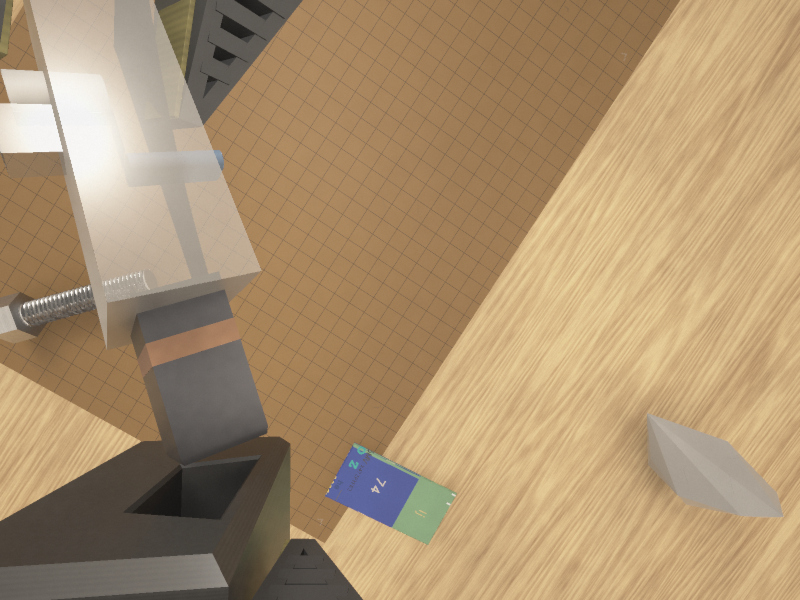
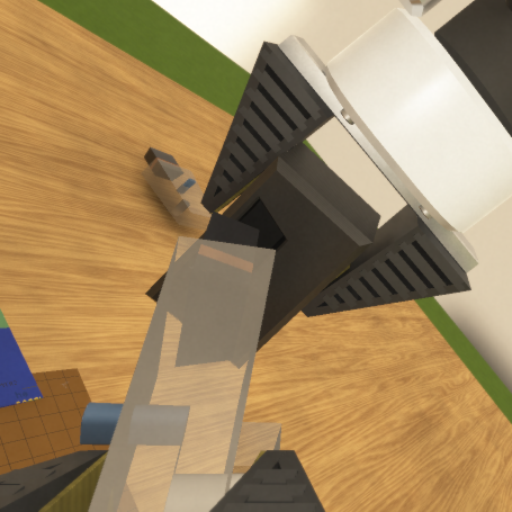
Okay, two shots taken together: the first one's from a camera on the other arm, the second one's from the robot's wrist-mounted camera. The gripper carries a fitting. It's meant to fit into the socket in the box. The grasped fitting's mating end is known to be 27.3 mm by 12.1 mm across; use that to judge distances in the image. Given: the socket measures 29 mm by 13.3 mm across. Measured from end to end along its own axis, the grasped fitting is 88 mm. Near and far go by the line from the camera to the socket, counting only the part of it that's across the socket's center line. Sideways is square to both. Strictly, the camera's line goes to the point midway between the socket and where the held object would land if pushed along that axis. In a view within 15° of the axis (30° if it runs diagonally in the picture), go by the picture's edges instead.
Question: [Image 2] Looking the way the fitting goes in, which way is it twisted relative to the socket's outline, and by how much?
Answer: Counterclockwise, 28°
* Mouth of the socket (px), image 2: [242, 249]
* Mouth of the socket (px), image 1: [201, 482]
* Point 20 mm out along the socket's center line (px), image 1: [204, 362]
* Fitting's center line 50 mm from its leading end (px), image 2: [186, 423]
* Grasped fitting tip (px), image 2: [229, 254]
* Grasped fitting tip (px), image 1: [212, 445]

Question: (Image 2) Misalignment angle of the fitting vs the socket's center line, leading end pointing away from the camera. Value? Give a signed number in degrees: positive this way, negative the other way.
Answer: -2

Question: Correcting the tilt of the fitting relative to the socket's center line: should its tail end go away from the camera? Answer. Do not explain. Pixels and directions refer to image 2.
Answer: No
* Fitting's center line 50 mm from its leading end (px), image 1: [128, 173]

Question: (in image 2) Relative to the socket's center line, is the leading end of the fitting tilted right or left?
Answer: Left
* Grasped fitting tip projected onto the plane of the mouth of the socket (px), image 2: [238, 245]
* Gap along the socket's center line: 5.9 mm
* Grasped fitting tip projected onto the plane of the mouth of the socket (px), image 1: [211, 481]
